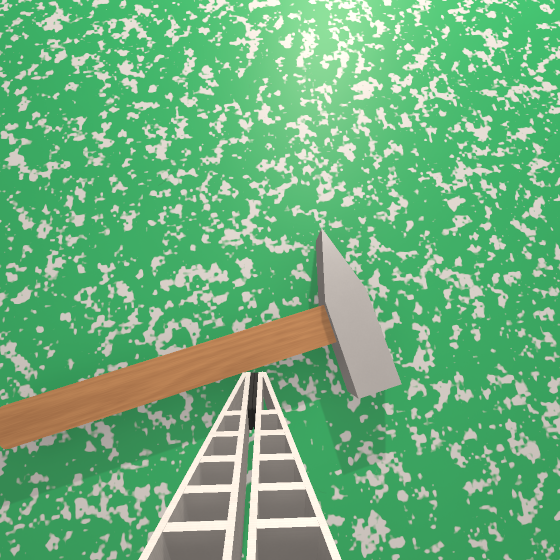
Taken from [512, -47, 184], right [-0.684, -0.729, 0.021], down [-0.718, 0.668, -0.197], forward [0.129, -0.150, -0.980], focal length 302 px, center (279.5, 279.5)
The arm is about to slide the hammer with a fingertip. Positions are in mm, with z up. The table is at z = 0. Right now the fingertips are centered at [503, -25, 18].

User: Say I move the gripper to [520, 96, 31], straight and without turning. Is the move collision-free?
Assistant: Yes

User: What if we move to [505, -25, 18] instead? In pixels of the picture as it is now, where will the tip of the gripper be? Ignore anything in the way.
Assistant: [252, 379]
